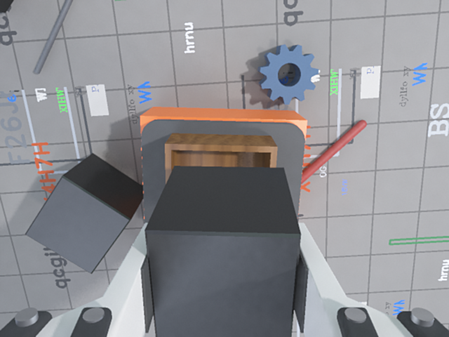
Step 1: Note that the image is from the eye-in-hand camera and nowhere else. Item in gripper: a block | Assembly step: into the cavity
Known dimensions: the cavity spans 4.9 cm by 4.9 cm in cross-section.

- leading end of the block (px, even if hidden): (228, 213)
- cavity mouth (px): (219, 197)
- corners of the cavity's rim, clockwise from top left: (171, 149), (271, 152), (265, 242), (172, 239)
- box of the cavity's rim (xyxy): [171, 149, 271, 242]
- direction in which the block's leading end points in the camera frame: [0.05, -0.39, 0.92]
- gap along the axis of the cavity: 25.1 mm
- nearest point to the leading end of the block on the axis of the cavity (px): (219, 218)
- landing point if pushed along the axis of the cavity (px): (228, 193)

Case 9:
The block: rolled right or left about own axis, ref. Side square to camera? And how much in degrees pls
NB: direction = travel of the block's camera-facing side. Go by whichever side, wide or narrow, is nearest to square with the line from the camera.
4 degrees left

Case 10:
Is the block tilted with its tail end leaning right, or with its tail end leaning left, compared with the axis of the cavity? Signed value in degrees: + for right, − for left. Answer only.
-3

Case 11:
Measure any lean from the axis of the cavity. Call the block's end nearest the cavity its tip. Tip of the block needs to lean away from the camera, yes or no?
Yes

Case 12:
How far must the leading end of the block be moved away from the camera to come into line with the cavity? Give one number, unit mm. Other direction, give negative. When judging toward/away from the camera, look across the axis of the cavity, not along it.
2.5

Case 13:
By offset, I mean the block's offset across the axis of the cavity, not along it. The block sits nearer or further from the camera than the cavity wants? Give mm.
Nearer, 2.5 mm.

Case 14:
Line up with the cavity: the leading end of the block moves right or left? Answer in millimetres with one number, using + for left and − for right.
4.2

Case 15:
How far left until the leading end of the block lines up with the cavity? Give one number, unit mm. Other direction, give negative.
4.2
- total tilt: 6 degrees
